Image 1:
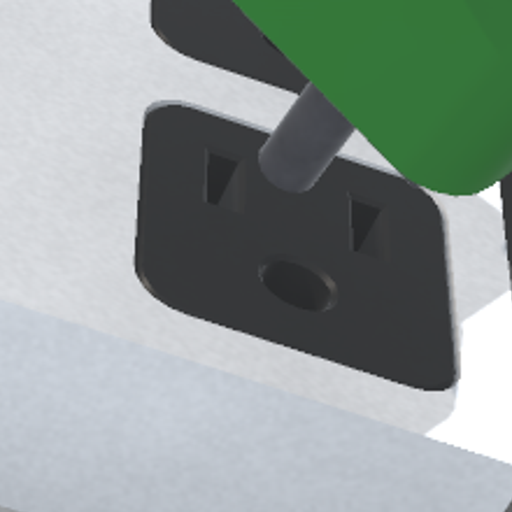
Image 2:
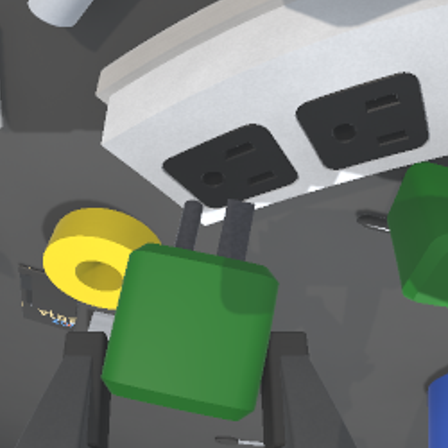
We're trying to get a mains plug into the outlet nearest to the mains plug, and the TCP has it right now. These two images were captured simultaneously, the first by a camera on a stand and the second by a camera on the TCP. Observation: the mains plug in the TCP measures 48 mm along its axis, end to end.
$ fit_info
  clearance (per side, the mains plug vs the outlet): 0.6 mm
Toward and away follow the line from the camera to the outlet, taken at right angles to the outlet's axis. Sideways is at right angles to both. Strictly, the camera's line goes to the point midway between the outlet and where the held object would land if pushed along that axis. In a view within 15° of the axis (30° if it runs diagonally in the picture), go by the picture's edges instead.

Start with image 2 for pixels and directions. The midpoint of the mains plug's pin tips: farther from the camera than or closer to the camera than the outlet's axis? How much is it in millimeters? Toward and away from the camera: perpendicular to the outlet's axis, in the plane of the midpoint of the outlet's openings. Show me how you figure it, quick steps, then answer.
Image 2: tip at (218, 207), outlet at (232, 172)
Image 1: tip at (332, 136), outlet at (297, 239)
Let g be the gap along the axis, d the offset away from image 2's camera, and s the offset to the right in image 2
s ≈ -4.2 mm
In image 2 it looks 8.5 mm out along the axis: 0.77 g + 0.63 d + 0.02 s = 8.5
In image 1 it looks -1.4 mm across the axis (right is positive): 0.98 d + 0.2 s = -1.4
Solving: g = 11.6 mm, d = -0.6 mm
Final answer: closer, 0.6 mm

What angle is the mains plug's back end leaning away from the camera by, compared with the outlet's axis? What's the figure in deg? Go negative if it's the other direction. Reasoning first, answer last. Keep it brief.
If it were straight, the mains plug would be seen about 56° from end-on
It's seen about 67° from end-on
Its back end leans 67 - 56 = 11° farther from the camera, so its tip points closer to the camera
Final answer: 11

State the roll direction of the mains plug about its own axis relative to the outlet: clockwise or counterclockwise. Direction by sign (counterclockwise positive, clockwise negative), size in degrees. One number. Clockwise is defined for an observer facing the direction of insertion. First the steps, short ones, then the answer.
Across its tip, its midline runs from (185, 201) to (250, 214)
Matched to the outlet, that would run from (191, 209) to (247, 205)
So it's rolled about 35° clockwise
Final answer: -35
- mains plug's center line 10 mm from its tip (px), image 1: (395, 53)
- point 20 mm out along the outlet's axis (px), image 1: (409, 31)
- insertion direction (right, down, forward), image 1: [-0.28, 0.65, 0.70]
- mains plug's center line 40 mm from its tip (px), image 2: (183, 370)
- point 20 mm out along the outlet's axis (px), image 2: (237, 237)
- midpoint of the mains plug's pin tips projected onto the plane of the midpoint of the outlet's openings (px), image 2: (216, 171)
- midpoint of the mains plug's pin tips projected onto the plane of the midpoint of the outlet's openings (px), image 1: (270, 254)

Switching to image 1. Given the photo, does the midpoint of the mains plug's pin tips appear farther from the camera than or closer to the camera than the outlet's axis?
closer

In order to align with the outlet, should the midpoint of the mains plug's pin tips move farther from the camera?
yes

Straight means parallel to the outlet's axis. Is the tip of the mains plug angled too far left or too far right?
Too far left

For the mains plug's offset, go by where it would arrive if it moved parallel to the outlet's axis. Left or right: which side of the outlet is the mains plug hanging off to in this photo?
left
